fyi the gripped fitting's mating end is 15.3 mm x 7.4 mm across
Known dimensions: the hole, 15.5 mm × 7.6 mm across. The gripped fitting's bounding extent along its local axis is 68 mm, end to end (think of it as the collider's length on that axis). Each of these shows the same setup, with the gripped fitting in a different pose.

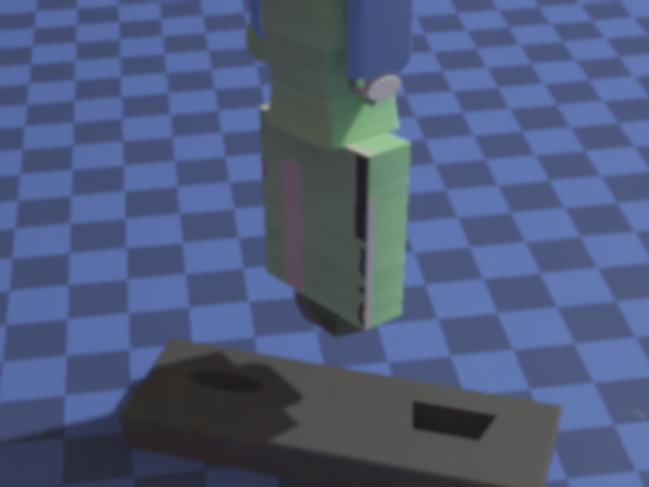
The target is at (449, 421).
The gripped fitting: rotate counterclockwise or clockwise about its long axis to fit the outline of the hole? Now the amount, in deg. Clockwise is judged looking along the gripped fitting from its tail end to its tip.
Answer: counterclockwise, 33 degrees

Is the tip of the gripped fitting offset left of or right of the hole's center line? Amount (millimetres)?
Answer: left, 21.4 mm

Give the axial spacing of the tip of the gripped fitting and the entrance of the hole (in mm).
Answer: 10.1 mm

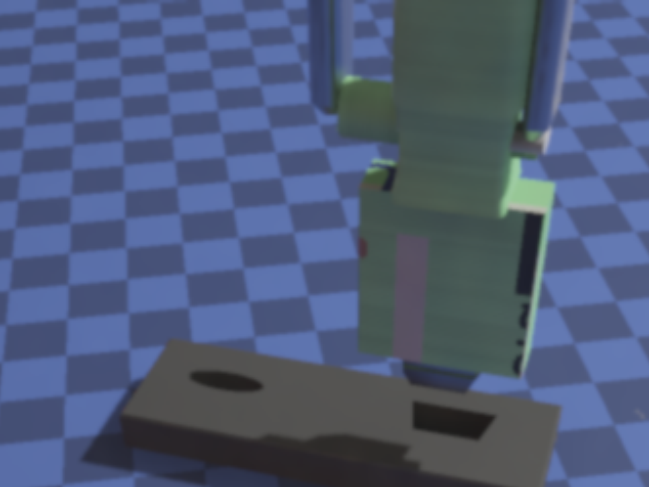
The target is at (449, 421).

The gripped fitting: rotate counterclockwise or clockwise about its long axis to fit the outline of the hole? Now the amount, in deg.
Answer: 0 degrees

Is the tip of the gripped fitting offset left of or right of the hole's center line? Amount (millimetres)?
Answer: left, 2.0 mm

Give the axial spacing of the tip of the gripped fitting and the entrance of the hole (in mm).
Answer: 10.6 mm

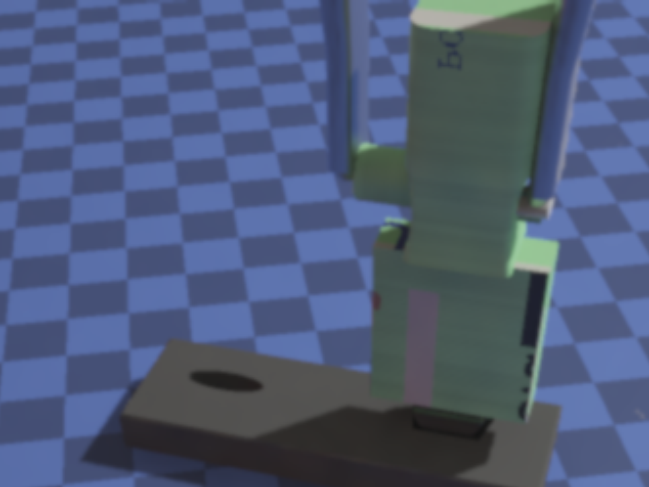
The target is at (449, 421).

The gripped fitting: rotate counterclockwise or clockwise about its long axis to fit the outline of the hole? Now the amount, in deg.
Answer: 0 degrees

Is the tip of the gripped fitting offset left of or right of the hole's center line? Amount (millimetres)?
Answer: 0.0 mm

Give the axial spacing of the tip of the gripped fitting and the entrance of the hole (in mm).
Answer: 0.2 mm

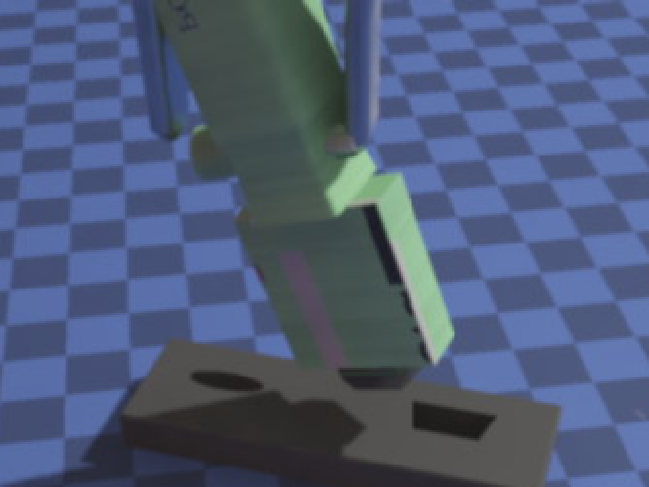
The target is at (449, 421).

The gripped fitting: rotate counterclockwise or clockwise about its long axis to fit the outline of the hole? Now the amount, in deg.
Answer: counterclockwise, 10 degrees

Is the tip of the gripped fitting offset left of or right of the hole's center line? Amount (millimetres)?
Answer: left, 11.7 mm

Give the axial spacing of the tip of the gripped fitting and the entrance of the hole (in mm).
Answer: 6.6 mm
